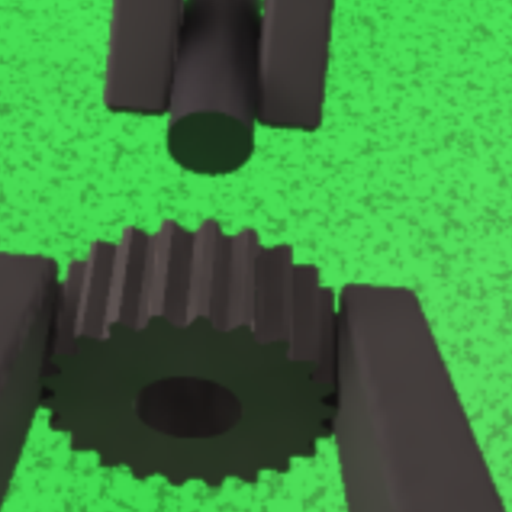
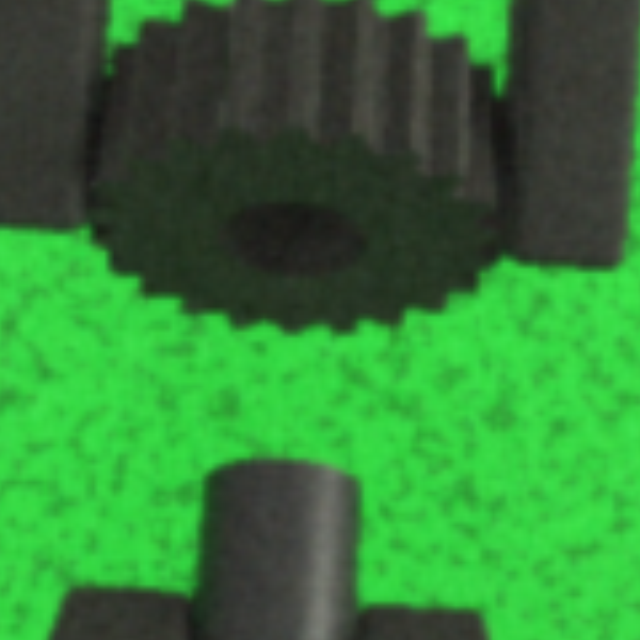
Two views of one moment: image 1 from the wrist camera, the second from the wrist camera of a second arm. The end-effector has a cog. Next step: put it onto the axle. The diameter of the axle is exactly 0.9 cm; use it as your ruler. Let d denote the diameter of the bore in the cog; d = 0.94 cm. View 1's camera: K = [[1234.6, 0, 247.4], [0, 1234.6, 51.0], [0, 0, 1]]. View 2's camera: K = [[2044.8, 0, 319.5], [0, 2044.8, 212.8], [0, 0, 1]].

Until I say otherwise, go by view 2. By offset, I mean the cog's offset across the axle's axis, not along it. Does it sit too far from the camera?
Yes.
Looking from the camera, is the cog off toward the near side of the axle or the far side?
Far side
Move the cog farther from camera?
No
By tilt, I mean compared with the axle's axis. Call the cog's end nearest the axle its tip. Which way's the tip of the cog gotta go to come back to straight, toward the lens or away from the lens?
Away
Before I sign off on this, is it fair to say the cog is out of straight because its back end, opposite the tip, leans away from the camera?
Yes
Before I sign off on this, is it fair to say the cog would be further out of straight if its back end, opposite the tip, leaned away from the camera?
Yes
